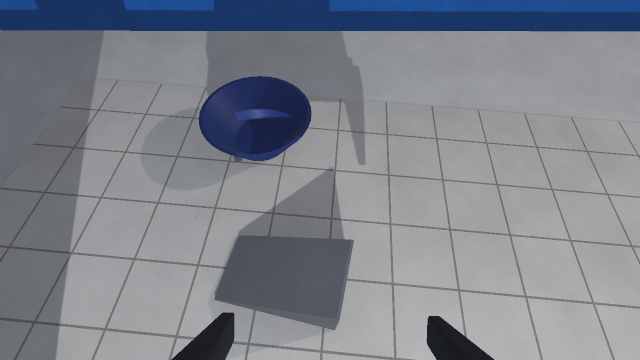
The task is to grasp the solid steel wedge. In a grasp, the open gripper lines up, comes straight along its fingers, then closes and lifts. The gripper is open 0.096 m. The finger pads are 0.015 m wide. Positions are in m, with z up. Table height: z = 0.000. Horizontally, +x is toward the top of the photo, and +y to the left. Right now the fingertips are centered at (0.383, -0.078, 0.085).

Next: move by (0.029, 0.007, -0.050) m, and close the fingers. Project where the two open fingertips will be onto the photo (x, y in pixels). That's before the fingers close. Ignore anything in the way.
(245, 291) and (386, 294)

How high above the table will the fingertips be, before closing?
0.035 m

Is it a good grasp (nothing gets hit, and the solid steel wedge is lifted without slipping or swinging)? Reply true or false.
false
